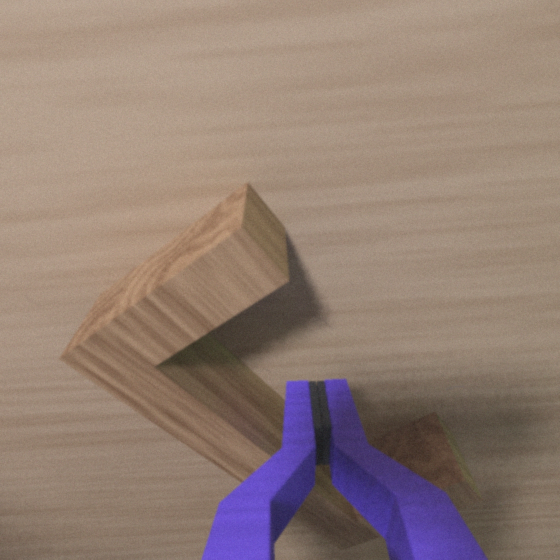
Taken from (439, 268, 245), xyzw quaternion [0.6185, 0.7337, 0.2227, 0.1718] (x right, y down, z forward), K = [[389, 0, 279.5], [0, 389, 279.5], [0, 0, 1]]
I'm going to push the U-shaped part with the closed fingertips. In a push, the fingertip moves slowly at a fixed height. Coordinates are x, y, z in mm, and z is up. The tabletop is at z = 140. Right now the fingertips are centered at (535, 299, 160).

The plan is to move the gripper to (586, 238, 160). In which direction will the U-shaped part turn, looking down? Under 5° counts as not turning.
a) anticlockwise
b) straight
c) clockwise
a

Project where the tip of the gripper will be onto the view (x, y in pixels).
(125, 474)

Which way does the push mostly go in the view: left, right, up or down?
left

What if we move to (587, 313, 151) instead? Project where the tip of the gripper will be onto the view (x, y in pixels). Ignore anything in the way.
(318, 469)

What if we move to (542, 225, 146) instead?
(95, 358)
